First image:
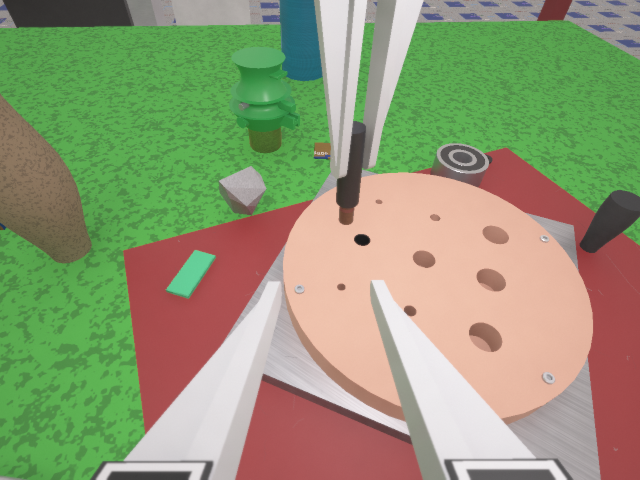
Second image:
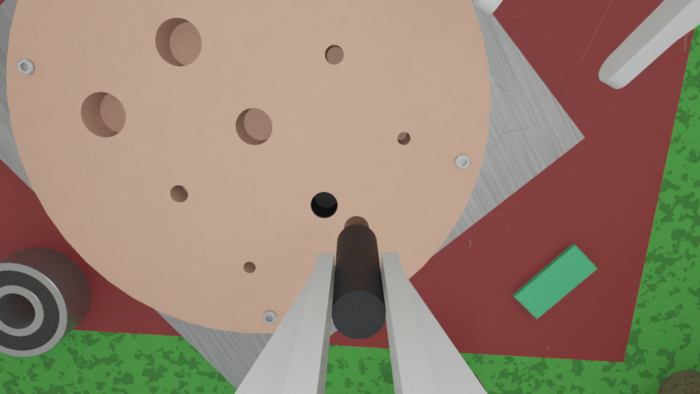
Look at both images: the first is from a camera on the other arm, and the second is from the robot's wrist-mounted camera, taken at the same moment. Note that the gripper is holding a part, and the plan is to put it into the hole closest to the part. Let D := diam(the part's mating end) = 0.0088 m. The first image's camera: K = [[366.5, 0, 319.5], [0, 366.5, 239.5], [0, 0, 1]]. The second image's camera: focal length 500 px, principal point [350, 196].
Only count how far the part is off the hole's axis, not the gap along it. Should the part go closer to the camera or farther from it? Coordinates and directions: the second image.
Closer
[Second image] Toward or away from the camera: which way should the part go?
Toward the camera
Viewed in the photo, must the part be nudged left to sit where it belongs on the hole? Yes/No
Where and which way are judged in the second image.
Yes
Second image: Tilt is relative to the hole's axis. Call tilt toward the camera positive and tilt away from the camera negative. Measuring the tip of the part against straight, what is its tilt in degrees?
+3°
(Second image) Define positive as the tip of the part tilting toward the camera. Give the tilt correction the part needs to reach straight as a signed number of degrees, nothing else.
-3
